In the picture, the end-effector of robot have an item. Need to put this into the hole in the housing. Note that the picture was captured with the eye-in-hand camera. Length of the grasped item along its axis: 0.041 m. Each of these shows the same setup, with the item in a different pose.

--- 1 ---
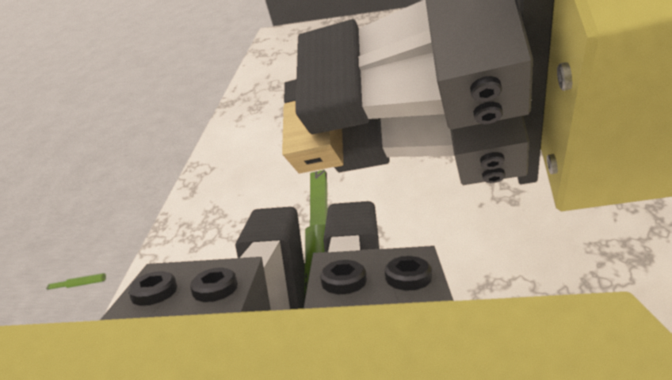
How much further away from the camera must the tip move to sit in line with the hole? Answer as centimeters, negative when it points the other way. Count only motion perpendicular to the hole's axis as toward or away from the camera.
+0.18
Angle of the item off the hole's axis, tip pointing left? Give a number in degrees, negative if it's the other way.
0
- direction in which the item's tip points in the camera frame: [-0.02, -0.89, 0.45]

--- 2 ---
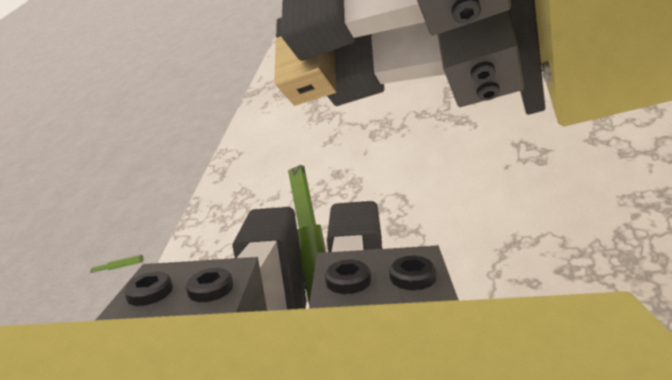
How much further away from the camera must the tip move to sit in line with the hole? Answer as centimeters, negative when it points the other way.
-0.14
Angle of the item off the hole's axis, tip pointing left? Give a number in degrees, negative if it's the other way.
+11
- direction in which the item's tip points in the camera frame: [-0.20, -0.94, 0.27]

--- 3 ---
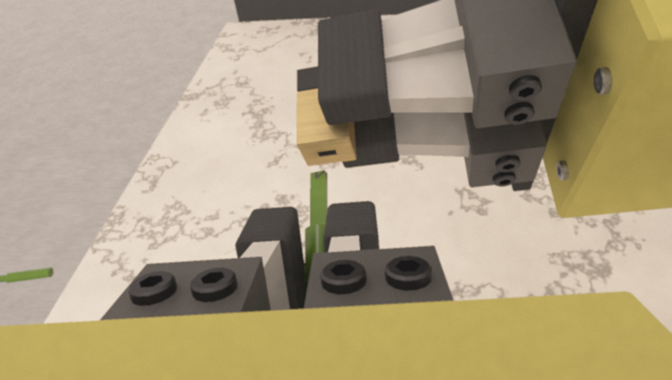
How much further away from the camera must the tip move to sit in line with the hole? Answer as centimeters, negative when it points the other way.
-0.35
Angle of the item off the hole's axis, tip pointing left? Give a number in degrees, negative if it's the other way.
-1
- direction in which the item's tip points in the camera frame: [-0.02, -0.89, 0.46]

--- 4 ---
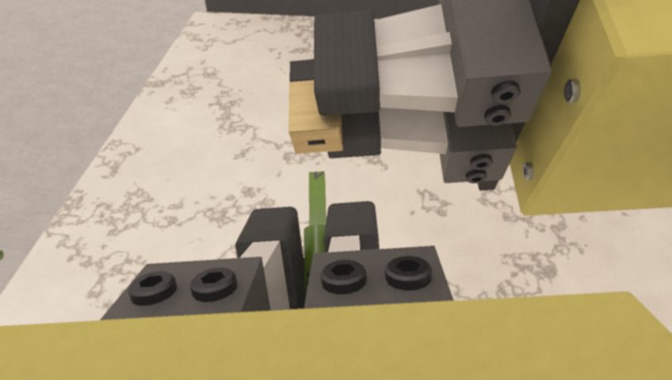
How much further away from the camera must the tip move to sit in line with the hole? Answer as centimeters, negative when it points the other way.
0.00
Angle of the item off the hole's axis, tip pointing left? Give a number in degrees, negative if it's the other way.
0
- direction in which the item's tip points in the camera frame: [-0.03, -0.89, 0.46]

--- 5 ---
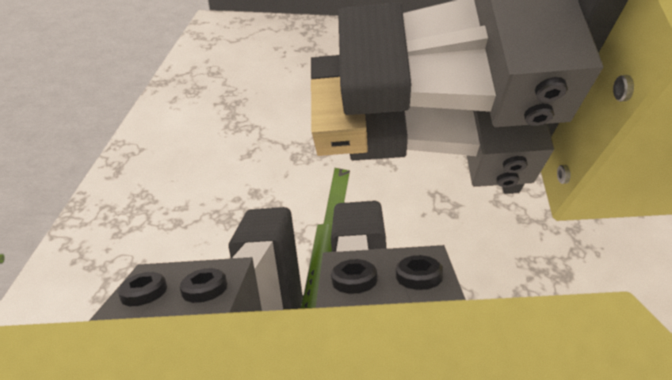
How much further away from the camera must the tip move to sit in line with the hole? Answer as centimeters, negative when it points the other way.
-0.40
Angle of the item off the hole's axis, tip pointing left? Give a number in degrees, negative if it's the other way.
-12
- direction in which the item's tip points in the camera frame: [0.17, -0.91, 0.38]

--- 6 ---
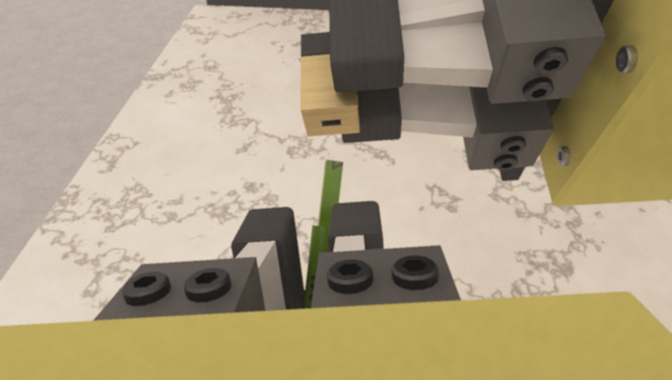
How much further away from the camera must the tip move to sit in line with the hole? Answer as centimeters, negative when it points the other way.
-0.30
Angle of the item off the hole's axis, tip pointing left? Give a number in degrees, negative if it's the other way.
-9
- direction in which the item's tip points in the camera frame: [0.11, -0.99, 0.06]

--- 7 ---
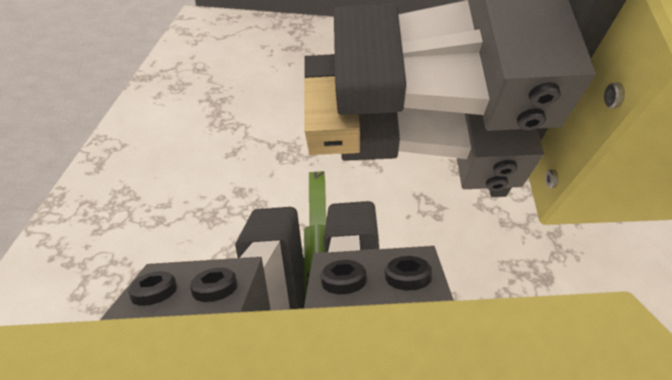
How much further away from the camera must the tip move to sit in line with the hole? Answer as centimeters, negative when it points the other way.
-0.66
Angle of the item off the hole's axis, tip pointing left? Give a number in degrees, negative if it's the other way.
0
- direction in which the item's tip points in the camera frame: [-0.03, -0.89, 0.46]

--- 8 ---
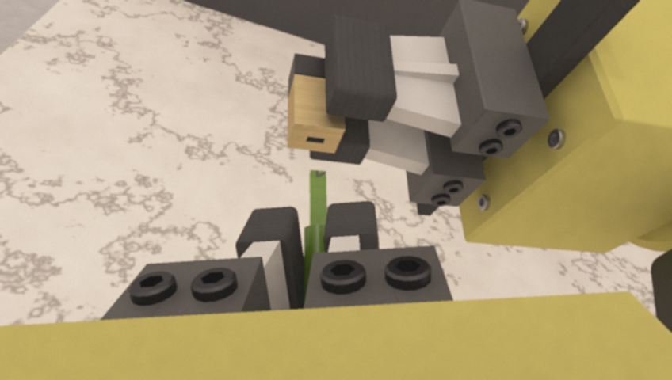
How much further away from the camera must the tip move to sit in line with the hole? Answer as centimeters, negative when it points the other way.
-0.17
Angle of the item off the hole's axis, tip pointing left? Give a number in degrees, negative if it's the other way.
-1
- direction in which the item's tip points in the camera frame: [-0.03, -0.90, 0.44]
